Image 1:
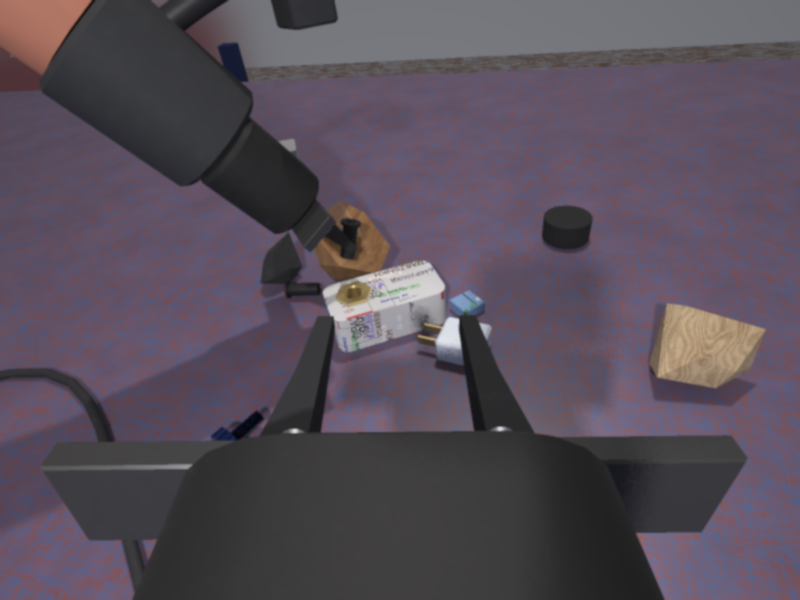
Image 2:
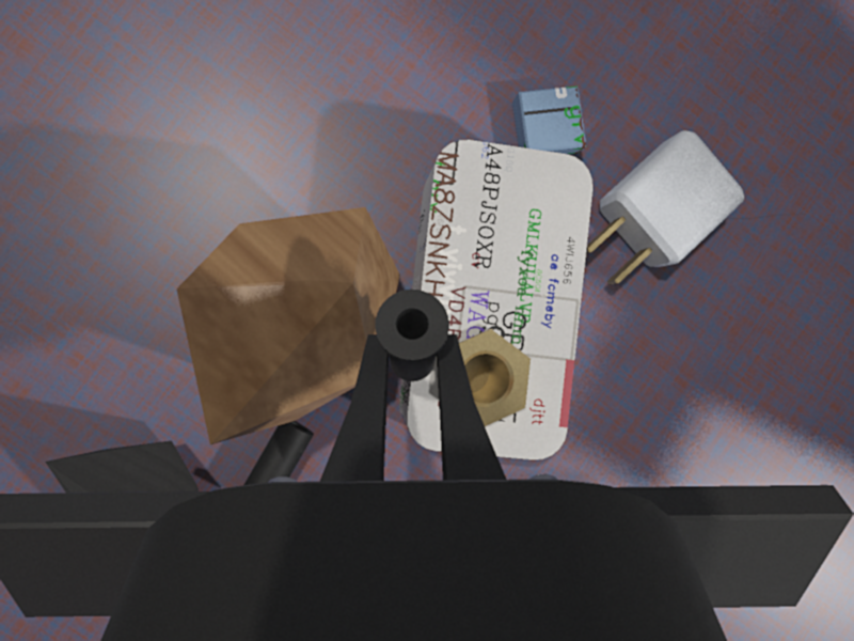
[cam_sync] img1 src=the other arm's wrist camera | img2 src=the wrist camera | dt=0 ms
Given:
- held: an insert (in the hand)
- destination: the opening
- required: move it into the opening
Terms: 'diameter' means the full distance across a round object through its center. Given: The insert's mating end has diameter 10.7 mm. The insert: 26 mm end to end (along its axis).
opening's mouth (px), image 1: (353, 292)
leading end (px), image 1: (347, 256)
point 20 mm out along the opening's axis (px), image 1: (348, 269)
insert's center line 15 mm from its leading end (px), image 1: (349, 237)
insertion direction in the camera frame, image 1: [0.09, 0.76, 0.65]
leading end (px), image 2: (412, 359)
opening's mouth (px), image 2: (486, 378)
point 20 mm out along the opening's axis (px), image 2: (504, 385)
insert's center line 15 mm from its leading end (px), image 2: (412, 341)
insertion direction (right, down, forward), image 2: [-0.11, 0.01, 0.99]
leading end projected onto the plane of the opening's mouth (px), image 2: (406, 356)
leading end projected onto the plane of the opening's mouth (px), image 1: (351, 274)
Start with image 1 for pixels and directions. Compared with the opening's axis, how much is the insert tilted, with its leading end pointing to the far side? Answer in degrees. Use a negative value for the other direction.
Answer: -9.5
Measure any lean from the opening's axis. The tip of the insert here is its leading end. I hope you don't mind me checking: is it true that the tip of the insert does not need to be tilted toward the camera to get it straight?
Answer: Yes
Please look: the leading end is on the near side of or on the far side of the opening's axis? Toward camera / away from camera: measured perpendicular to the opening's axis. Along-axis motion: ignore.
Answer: far side
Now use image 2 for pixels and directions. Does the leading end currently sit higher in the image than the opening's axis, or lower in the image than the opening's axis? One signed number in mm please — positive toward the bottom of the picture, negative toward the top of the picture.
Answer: -6.0
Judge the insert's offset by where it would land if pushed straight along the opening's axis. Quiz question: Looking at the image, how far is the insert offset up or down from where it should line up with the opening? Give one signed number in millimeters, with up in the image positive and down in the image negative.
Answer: +6.0 mm
